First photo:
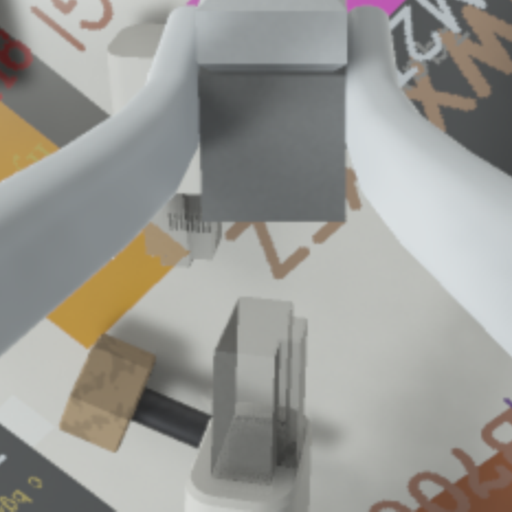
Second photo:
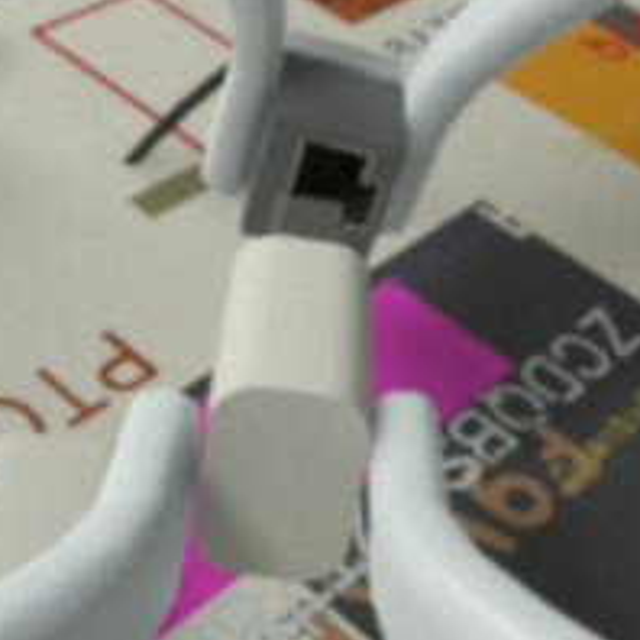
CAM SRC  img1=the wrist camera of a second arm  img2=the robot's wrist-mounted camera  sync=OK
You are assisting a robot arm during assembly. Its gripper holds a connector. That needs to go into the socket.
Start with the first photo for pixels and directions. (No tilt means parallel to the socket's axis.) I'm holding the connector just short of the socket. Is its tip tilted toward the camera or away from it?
Away from the camera.

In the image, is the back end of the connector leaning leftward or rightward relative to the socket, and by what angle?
Leftward, 2°

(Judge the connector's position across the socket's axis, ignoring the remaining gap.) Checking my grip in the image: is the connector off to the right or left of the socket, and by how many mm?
Left, 2.6 mm

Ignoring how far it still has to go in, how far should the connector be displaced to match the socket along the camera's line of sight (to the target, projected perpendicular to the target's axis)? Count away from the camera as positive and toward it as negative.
+2.1 mm

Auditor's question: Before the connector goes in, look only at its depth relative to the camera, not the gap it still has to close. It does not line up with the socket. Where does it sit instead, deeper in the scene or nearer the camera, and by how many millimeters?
Nearer the camera, 2.1 mm
